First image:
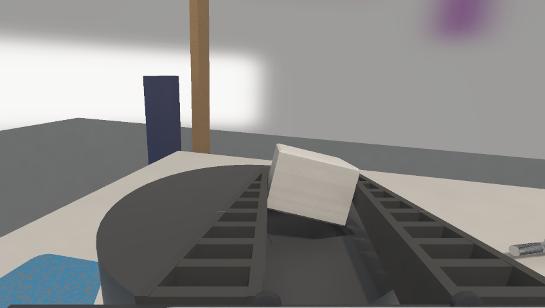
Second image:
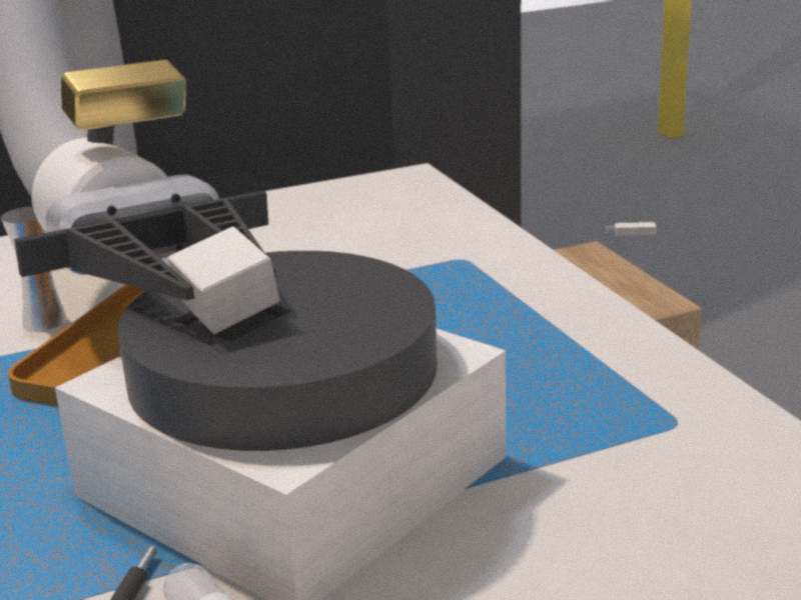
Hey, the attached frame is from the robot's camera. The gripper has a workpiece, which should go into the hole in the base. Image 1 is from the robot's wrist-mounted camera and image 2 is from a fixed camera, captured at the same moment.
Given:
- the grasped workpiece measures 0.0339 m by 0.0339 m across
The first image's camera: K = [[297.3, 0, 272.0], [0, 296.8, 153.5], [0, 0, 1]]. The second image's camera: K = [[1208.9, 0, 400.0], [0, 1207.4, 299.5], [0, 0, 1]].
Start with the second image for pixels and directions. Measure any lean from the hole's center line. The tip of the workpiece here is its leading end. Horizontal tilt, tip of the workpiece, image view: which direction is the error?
Right
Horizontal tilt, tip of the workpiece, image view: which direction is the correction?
Left
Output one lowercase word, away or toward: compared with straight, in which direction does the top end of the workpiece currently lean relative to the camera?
toward
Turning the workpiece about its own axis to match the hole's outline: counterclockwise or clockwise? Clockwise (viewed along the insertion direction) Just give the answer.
Counterclockwise
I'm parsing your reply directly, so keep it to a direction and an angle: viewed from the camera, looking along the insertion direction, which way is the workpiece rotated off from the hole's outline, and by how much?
clockwise 17°
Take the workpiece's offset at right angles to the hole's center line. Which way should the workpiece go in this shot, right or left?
It should go right.
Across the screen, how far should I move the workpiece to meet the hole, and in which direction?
1 mm to the right
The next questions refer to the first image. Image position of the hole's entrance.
(298, 218)
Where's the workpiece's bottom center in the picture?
(300, 206)
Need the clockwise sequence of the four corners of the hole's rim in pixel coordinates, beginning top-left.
(254, 205), (316, 200), (349, 232), (274, 241)
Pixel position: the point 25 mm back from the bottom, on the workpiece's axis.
(313, 155)
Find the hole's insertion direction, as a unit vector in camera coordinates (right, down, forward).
[-0.05, 0.96, 0.27]
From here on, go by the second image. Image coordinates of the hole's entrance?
(232, 315)
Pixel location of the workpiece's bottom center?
(229, 301)
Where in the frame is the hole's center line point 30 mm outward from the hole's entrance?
(226, 254)
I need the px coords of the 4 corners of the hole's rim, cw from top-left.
(178, 319), (234, 293), (286, 310), (231, 339)
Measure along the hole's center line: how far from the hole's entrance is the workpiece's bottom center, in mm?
7 mm
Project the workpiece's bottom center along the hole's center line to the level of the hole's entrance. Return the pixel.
(231, 314)
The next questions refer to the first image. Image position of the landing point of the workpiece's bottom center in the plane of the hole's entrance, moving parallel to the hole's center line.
(299, 219)
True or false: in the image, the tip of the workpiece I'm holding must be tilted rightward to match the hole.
True
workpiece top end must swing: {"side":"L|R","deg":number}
{"side":"L","deg":10}
